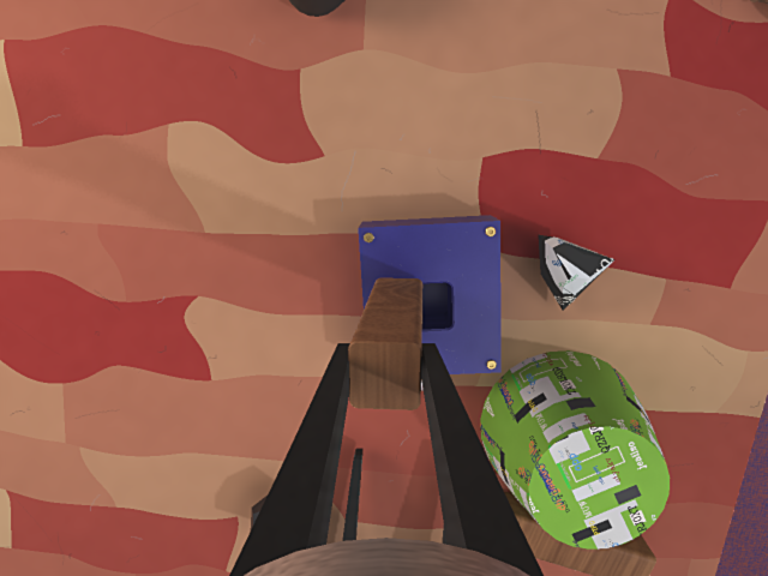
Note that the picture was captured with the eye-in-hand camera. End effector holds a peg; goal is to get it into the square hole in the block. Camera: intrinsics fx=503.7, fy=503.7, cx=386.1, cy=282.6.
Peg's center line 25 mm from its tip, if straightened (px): [398, 314]
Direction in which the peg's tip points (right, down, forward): [0.07, -0.24, 0.97]

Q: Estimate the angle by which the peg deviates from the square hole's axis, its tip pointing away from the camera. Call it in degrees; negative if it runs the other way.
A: 0
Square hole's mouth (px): [428, 307]

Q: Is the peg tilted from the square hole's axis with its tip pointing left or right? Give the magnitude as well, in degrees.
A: 3° right

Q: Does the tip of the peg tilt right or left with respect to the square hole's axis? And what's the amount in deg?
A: 3° right

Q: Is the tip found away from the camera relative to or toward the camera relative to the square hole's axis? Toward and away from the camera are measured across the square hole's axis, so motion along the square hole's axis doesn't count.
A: Toward

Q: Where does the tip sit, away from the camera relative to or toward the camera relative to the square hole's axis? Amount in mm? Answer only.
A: 6.0 mm toward
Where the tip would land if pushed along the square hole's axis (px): [398, 299]

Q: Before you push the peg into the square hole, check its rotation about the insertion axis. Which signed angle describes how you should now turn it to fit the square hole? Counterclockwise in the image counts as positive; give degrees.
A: +3°

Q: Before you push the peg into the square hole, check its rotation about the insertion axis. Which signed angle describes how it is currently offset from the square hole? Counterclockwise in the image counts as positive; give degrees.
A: -3°
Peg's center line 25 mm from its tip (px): [396, 314]
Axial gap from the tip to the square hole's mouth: 2.8 mm

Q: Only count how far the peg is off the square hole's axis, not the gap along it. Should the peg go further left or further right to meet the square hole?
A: right

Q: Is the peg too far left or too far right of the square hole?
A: left
